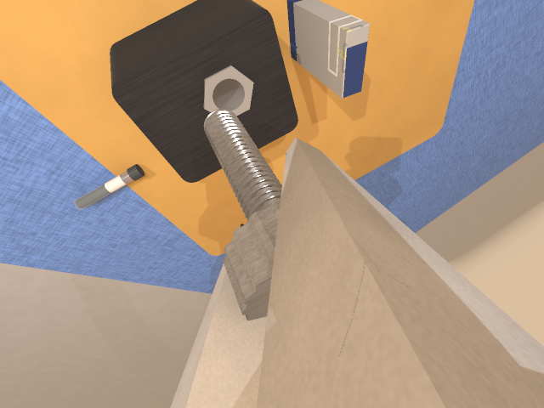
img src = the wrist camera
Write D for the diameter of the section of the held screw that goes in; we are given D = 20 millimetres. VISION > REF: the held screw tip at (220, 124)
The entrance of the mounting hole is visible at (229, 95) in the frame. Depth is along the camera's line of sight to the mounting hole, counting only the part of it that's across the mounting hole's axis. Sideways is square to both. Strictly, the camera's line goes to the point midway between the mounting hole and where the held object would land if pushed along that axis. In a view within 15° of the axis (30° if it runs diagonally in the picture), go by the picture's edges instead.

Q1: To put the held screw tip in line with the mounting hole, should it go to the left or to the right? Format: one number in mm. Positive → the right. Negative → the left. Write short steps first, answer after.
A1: Leading end at (220, 124), mounting hole at (229, 95)
Gap along the axis ≈ 32.4 mm
Pushed straight in, it lands at (206, 98)
Its miss has a component of 20.4 px to the left
Scale that way ≈ 1.58 px/mm
Offset = 20.4 / 1.58 = 12.9 mm
So: 12.9
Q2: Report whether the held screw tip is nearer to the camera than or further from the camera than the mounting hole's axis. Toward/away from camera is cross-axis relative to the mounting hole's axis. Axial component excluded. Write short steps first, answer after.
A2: Leading end at (220, 124), mounting hole at (229, 95)
Gap along the axis ≈ 32.4 mm
Pushed straight in, it lands at (206, 98)
Its miss has a component of 9.4 px nearer to the camera
Scale that way ≈ 1.52 px/mm
Offset = 9.4 / 1.52 = 6.2 mm
So: nearer
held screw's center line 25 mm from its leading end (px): (235, 150)
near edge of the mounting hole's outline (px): (221, 81)
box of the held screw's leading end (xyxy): [204, 109, 236, 138]
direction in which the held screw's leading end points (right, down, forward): [-0.40, -0.69, 0.60]
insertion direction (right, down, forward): [-0.39, -0.68, 0.62]
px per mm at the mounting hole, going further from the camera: 1.5
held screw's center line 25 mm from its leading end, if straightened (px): (234, 150)
